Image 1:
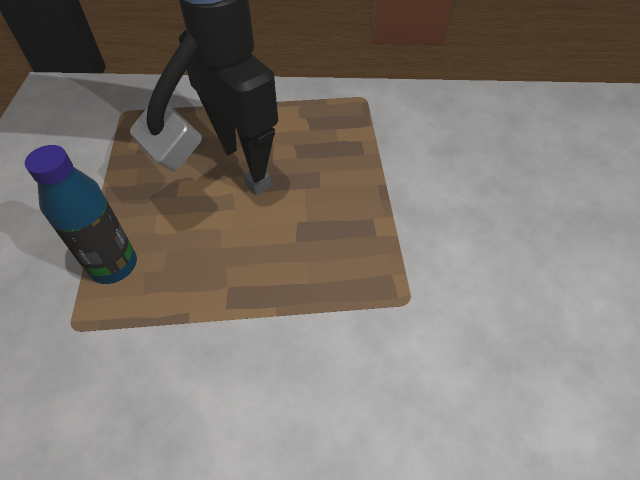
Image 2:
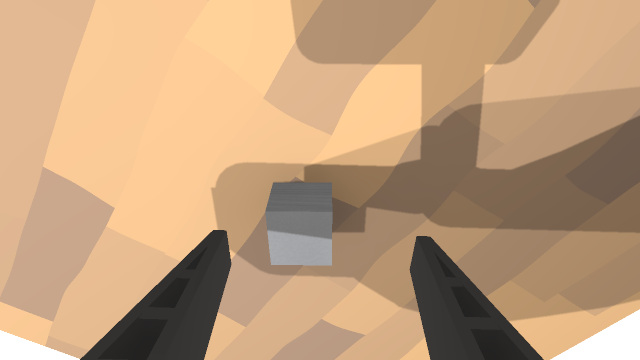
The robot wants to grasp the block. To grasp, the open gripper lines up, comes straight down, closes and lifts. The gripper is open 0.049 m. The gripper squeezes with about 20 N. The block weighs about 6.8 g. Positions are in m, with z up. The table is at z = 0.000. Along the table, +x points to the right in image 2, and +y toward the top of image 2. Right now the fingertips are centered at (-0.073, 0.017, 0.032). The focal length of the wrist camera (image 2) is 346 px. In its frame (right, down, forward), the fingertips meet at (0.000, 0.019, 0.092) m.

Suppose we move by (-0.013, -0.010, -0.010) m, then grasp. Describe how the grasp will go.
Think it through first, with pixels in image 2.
Open fingertips: (200, 250) and (360, 255)
Their height above the table: 0.022 m
Way in: clear.
Between the pads: nothing. They close 0.005 m short of it.
Answer: The fingers miss it, and close on air.
